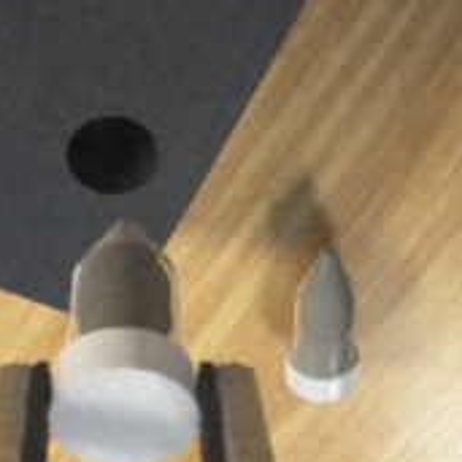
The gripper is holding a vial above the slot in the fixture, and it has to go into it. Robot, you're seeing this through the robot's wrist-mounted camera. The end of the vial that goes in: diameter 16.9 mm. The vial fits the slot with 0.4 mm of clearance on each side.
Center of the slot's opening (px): (112, 156)
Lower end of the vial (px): (126, 228)
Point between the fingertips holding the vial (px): (124, 380)
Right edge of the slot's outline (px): (158, 156)
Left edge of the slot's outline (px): (66, 155)
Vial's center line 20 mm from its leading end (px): (125, 303)
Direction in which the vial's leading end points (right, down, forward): [0.01, -0.47, 0.89]
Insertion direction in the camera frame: [0.00, -0.47, 0.89]
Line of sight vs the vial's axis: 35 degrees
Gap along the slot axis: 1.9 cm
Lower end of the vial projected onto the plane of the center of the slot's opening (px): (126, 172)
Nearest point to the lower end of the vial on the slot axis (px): (111, 212)
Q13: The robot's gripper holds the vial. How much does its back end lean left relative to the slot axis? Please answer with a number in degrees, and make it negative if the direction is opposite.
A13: +1
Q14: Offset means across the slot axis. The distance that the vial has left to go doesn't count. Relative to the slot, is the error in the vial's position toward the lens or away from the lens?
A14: Away from the lens
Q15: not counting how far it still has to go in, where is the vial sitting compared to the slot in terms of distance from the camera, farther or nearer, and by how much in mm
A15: farther, 4 mm
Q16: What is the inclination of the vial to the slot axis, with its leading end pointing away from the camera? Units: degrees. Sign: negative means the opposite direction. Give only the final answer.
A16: 0
